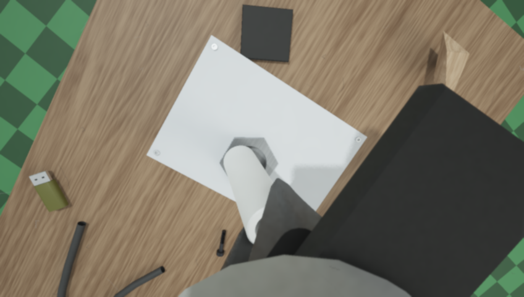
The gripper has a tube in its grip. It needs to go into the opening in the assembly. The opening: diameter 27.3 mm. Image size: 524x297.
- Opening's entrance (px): (248,163)
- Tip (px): (239,160)
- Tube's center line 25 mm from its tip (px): (247,176)
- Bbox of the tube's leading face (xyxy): [223, 145, 255, 175]
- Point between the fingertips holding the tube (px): (263,209)
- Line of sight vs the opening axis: 17 deg

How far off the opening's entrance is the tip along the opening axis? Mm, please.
Hard to tell from this far: about 0 to 13 mm. A closer look would settle it.
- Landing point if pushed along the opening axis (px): (239,157)

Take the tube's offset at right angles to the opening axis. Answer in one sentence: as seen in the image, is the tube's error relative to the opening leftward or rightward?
Its error is leftward.

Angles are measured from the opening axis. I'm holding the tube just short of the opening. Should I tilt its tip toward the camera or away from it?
Away from the camera.

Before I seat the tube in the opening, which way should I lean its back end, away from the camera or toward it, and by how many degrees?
Toward the camera, by 8 degrees.

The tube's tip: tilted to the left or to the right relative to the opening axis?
Left

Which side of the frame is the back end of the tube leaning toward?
Right

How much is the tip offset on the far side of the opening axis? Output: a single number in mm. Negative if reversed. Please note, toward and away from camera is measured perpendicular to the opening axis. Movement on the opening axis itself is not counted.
-5
